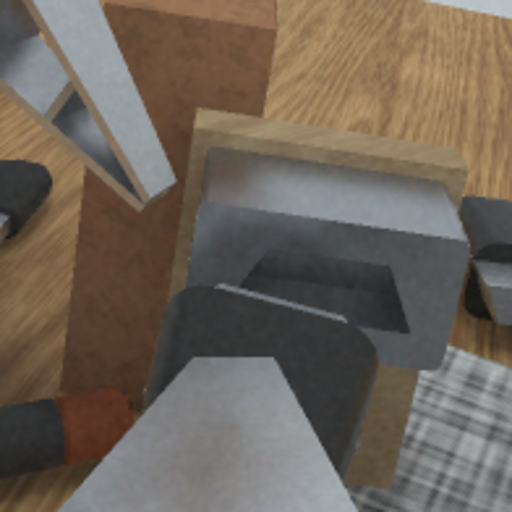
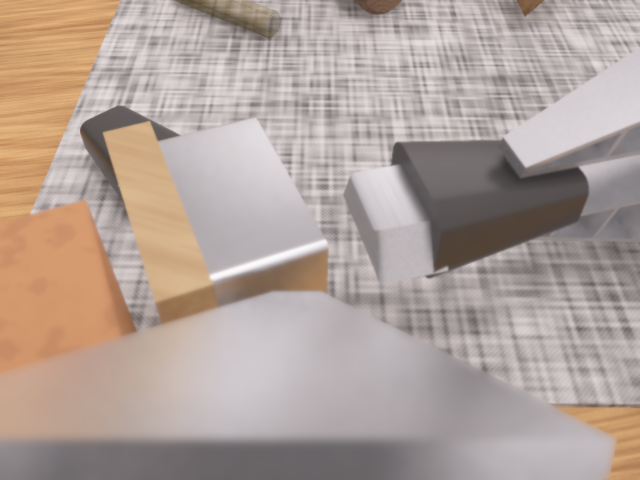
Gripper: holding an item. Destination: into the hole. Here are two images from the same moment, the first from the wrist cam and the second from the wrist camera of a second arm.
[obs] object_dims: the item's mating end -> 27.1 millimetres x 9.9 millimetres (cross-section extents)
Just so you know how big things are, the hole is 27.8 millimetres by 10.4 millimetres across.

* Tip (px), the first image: (274, 330)
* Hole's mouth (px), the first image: (323, 289)
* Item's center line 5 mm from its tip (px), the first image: (268, 350)
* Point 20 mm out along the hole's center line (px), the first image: (330, 368)
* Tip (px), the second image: (360, 219)
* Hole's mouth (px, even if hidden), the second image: (289, 212)
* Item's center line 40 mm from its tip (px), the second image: (541, 185)
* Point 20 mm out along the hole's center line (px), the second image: (377, 185)
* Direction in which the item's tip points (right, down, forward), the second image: [-0.97, 0.19, -0.16]
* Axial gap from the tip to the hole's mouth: 12.7 mm
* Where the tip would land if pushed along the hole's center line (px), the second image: (302, 237)
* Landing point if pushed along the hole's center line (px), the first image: (274, 283)
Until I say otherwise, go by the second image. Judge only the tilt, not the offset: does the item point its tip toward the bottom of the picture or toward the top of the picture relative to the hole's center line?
Up
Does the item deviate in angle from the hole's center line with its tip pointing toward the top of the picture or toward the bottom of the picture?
Up
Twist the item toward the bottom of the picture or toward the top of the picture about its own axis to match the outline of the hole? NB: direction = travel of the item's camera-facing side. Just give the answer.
Down
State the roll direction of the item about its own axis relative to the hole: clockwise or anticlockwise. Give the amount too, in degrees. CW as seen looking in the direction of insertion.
Clockwise, 3°
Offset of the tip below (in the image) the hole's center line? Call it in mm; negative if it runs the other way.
5.5
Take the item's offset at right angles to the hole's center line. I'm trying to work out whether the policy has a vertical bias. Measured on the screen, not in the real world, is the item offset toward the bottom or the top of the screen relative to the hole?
Bottom
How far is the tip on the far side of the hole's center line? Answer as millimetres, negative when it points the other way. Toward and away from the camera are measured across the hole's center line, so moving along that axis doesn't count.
-4.5
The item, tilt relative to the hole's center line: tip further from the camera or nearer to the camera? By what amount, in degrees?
Further, 6°
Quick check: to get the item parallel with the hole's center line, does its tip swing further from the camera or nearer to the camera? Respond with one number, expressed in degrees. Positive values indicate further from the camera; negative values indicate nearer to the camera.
-6
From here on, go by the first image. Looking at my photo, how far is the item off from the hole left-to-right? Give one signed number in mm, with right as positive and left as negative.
-7.0 mm
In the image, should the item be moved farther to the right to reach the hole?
Yes
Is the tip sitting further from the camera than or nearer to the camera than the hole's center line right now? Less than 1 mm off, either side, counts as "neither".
Nearer
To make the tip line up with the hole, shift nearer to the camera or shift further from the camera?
Further
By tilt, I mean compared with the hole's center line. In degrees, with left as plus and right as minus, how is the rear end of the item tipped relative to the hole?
+8°
